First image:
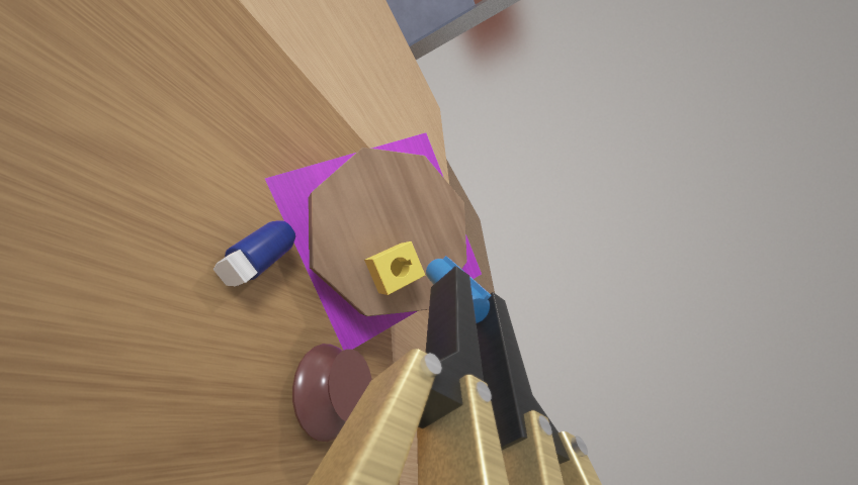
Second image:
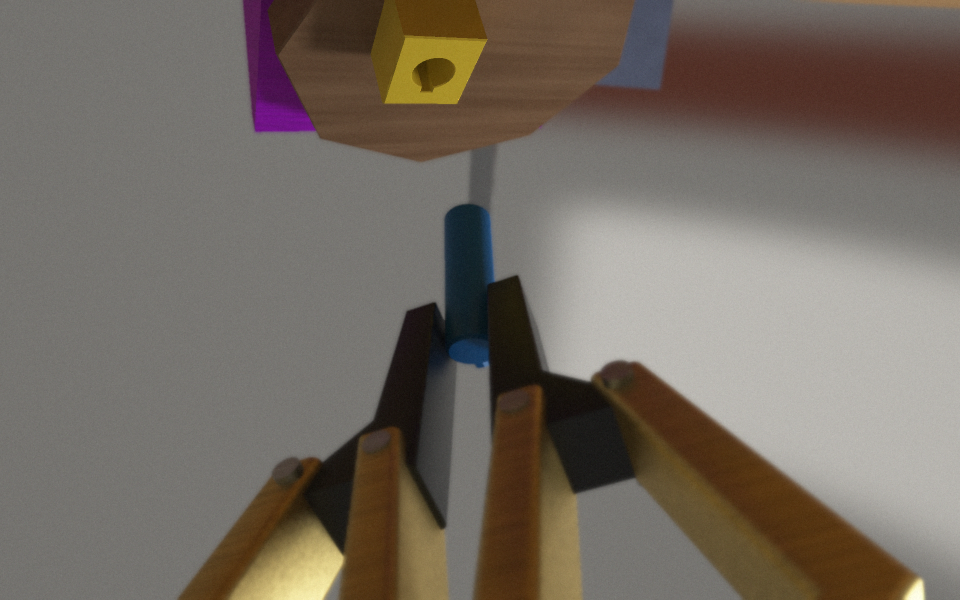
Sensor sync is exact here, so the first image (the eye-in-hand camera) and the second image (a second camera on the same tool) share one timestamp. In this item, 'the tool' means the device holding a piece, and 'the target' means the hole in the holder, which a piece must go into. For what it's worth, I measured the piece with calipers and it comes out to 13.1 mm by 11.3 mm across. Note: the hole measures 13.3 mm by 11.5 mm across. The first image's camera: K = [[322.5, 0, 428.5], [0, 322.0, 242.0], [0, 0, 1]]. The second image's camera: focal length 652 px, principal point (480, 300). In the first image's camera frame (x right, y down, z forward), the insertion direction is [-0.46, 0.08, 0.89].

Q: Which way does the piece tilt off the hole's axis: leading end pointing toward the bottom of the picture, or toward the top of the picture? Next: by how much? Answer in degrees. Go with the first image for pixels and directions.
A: 22° up
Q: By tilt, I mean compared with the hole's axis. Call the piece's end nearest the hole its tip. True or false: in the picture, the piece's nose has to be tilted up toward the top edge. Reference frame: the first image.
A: False
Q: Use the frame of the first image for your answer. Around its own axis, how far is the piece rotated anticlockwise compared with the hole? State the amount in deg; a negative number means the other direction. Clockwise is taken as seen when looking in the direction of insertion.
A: 34
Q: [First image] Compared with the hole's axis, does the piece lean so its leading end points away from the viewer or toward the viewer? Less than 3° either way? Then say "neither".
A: Away
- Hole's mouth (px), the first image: (400, 267)
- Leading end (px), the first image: (437, 269)
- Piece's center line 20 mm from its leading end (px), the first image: (455, 288)
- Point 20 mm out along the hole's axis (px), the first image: (414, 267)
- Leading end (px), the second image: (467, 218)
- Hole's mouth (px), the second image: (433, 73)
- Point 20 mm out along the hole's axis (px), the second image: (451, 138)
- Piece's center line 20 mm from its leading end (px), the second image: (469, 282)
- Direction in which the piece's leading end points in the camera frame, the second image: [-0.04, -0.79, 0.61]
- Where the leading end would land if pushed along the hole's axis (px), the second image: (427, 73)
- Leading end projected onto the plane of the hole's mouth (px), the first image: (401, 269)
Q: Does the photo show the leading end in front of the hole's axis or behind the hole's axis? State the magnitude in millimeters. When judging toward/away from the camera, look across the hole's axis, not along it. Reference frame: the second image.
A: 0.6 mm in front
